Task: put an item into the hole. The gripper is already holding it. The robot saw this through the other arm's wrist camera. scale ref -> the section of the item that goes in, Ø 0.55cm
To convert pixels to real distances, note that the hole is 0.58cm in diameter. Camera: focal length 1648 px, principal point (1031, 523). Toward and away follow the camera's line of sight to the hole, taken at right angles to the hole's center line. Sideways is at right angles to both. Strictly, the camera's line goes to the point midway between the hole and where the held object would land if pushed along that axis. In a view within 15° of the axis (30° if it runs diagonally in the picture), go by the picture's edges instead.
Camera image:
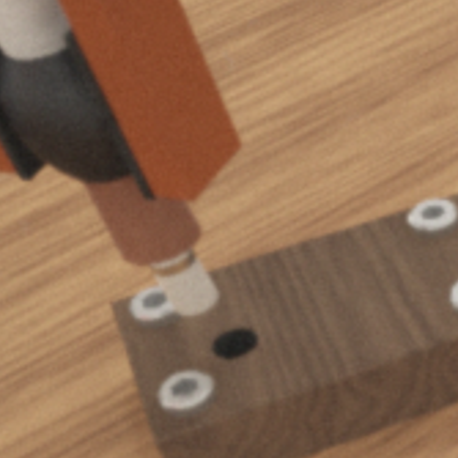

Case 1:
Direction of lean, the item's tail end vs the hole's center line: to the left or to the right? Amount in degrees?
left, 3°
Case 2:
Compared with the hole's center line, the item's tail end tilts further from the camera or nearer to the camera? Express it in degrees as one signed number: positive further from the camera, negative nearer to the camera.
5
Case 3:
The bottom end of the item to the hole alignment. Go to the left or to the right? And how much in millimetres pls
right, 1.9 mm
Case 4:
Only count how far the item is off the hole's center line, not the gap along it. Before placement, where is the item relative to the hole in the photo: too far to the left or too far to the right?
It's too far to the left.
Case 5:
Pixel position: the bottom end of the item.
(196, 301)
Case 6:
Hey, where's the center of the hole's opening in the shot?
(235, 343)
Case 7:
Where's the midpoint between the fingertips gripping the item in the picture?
(114, 162)
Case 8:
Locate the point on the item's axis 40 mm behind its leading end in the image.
(31, 16)
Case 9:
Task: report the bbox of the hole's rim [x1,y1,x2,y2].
[211, 328, 258, 358]
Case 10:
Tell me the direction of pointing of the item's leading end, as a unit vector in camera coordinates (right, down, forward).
[0.08, 0.68, 0.73]
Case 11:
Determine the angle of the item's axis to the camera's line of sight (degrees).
58°
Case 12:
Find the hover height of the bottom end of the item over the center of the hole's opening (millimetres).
7.3 mm
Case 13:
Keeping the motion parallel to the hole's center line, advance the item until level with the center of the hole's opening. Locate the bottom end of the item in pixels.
(217, 344)
